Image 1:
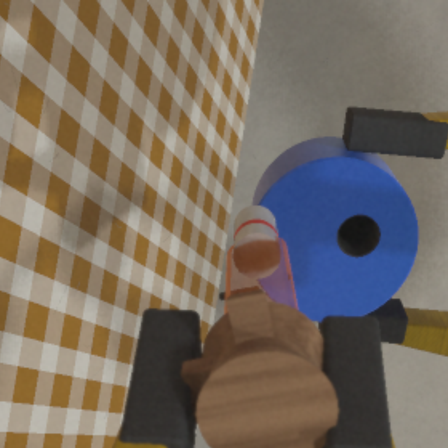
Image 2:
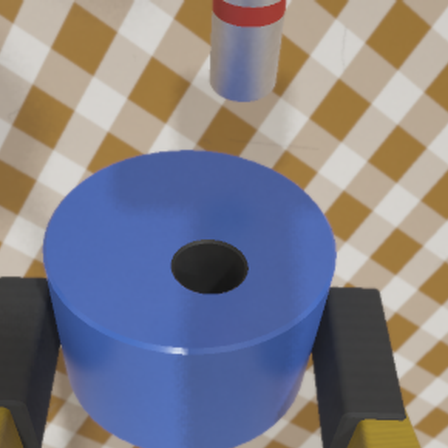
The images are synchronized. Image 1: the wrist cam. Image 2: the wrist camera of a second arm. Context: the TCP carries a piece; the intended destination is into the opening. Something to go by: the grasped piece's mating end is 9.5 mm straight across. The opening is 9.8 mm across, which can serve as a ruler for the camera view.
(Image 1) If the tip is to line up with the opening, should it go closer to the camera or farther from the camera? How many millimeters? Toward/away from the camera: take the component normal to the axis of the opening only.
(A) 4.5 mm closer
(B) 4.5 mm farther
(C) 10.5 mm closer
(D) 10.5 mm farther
D

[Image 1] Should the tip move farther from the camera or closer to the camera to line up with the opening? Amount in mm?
Farther, 10.5 mm

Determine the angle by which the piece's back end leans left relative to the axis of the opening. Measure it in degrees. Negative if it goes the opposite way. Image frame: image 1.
-2

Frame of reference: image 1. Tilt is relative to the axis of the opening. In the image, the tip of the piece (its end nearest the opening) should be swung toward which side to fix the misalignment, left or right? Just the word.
right

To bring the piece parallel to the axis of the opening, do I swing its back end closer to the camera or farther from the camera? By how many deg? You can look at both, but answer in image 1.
Closer, 1°

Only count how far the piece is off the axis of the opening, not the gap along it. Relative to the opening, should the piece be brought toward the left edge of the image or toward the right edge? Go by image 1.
It should be brought toward the right edge.

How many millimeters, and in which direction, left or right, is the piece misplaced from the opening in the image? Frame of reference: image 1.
23.1 mm, left
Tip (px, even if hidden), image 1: [255, 225]
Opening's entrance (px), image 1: [358, 236]
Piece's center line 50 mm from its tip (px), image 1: [261, 324]
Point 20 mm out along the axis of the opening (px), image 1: [368, 265]
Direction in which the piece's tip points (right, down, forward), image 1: [-0.02, -0.51, 0.86]
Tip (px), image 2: [242, 83]
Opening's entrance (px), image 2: [209, 266]
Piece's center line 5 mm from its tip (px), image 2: [245, 49]
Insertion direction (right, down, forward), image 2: [-0.01, 0.59, 0.81]
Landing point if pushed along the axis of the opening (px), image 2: [235, 154]
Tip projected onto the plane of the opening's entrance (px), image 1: [256, 211]

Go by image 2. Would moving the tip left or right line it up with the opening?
Left

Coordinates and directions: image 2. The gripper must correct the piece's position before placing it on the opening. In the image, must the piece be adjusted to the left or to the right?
To the left

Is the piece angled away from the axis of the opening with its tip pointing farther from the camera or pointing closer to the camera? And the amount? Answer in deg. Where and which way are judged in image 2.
Farther, 3°
